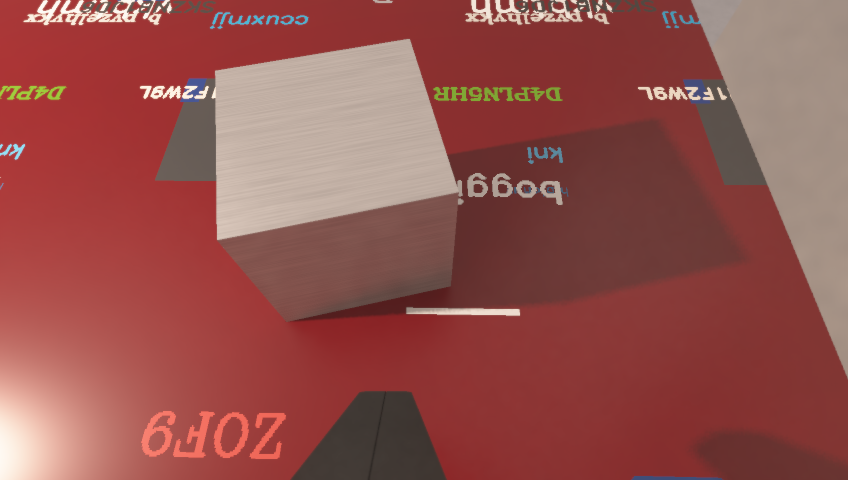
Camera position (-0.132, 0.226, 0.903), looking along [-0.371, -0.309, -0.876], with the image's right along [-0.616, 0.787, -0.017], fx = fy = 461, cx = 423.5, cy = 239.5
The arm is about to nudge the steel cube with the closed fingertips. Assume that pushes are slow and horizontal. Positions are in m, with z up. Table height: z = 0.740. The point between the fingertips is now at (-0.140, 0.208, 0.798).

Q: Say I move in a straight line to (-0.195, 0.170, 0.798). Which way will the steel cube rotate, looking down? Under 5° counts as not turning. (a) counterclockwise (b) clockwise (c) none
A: a
